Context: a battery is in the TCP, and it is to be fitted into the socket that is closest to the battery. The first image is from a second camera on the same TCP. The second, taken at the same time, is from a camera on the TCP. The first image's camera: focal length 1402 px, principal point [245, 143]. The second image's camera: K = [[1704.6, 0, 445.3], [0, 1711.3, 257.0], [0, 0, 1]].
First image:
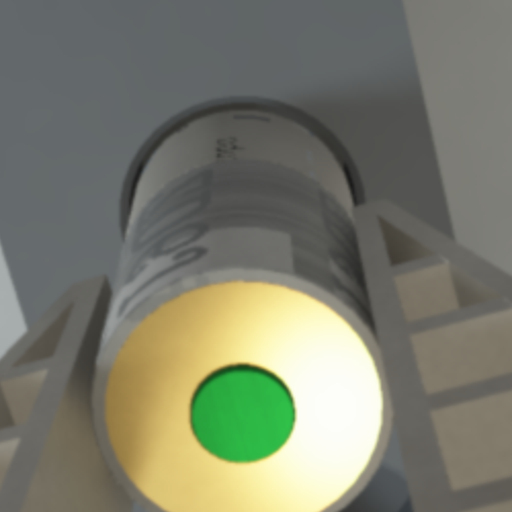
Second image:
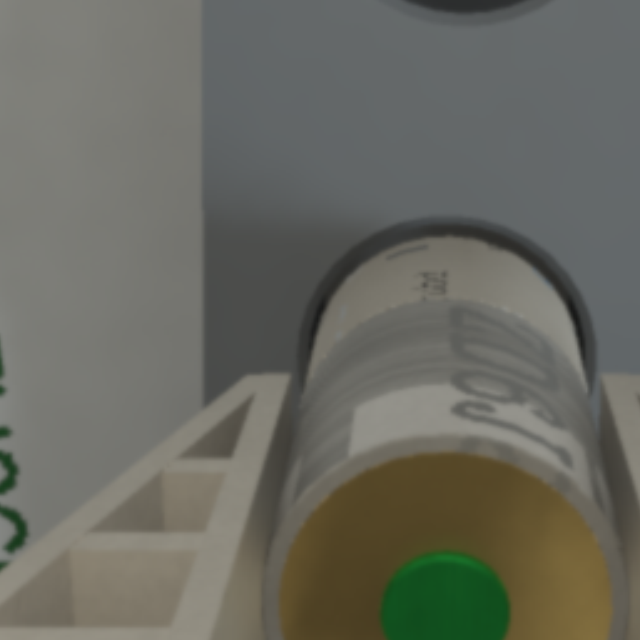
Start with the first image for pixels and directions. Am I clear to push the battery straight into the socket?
Yes. It's lined up and straight, so slide it straight in.
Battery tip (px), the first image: [243, 214]
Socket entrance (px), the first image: [242, 215]
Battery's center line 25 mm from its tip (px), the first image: [242, 295]
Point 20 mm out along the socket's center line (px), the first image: [242, 278]
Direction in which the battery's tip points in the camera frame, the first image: [0.00, -0.28, 0.96]
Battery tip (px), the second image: [446, 363]
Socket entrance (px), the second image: [446, 361]
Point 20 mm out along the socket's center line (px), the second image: [447, 439]
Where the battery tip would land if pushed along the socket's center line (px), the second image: [446, 362]
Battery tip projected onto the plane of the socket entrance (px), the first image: [243, 214]
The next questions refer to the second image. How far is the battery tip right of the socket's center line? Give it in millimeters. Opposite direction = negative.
0
